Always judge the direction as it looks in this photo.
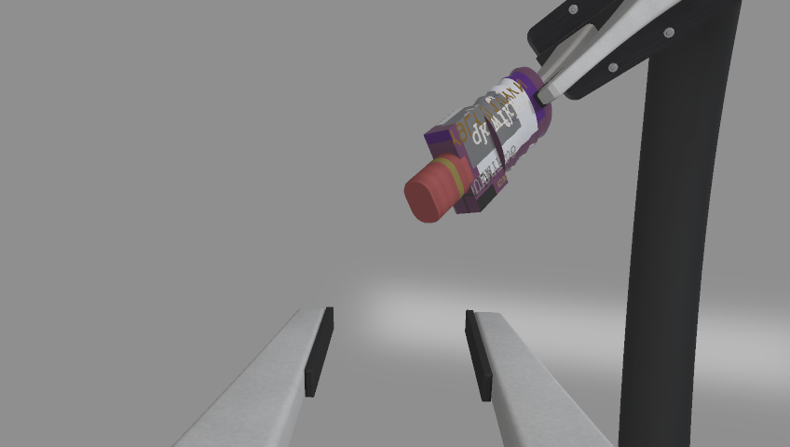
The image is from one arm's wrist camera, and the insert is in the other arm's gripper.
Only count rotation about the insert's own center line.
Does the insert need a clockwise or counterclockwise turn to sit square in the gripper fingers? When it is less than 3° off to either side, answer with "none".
Counterclockwise
